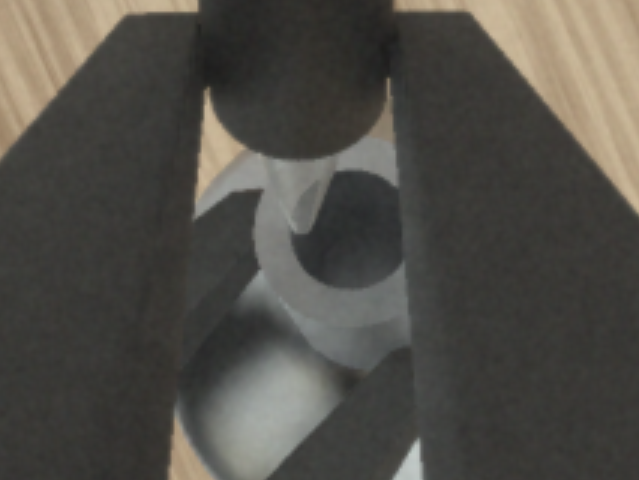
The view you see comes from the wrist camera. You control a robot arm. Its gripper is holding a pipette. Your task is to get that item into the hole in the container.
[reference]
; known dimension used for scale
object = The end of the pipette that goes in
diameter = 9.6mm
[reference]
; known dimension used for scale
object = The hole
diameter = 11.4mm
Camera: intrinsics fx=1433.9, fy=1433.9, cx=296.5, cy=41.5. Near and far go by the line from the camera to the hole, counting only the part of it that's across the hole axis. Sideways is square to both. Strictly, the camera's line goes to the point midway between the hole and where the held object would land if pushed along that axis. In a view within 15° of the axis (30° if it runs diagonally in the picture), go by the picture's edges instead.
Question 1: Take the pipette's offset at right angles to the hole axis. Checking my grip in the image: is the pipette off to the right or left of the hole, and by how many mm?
Left, 4 mm
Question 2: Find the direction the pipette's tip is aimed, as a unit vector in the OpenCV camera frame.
[0.01, 0.57, 0.82]
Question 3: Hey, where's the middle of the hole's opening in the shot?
[350, 228]
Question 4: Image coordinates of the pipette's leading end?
[301, 223]
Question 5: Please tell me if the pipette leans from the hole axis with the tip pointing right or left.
Left
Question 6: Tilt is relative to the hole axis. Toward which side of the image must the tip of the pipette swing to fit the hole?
Right
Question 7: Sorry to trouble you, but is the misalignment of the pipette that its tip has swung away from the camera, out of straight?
No
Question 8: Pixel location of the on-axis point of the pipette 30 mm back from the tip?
[297, 24]
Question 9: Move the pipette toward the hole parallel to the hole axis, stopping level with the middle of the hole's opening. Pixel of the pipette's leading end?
[312, 245]
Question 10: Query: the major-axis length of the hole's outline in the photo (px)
124 px
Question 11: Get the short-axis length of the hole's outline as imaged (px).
119 px
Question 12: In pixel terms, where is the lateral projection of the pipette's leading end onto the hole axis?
[342, 206]
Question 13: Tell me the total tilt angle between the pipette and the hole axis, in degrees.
14.0°
